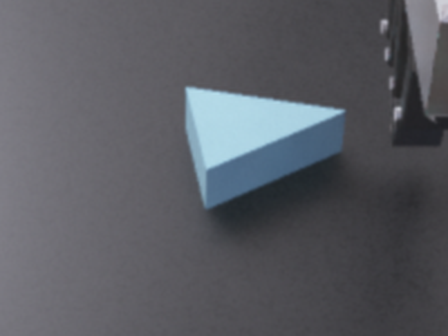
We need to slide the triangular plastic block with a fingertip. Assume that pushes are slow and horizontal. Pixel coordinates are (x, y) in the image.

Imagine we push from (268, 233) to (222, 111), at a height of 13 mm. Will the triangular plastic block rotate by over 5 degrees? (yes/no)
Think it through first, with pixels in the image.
In the image, it goes mostly up.
The center of mass is at (245, 142). Projected to the push's height, it's at (245, 135).
The push's line passes left of the center of mass.
Pushing up, left of the center of mass, turns it clockwise.
Answer: yes
